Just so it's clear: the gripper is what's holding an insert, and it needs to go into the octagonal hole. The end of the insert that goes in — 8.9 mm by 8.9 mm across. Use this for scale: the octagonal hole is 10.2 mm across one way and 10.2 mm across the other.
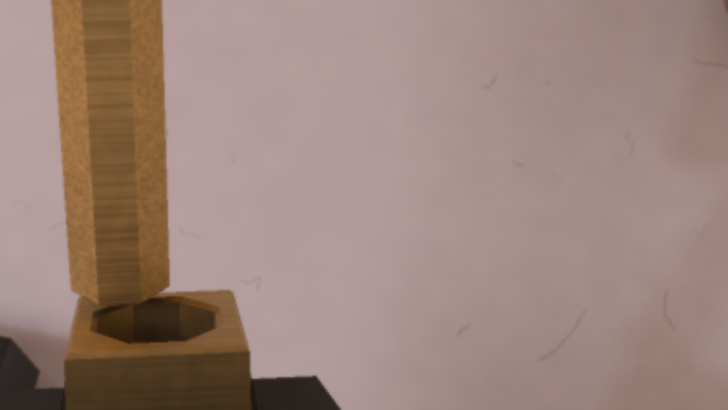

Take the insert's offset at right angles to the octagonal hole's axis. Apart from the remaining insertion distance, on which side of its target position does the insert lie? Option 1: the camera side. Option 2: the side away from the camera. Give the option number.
2
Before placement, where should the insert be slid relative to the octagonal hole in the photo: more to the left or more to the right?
It should be slid more to the right.
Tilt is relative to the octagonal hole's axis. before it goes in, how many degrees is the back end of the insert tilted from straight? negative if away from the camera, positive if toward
+11.8°
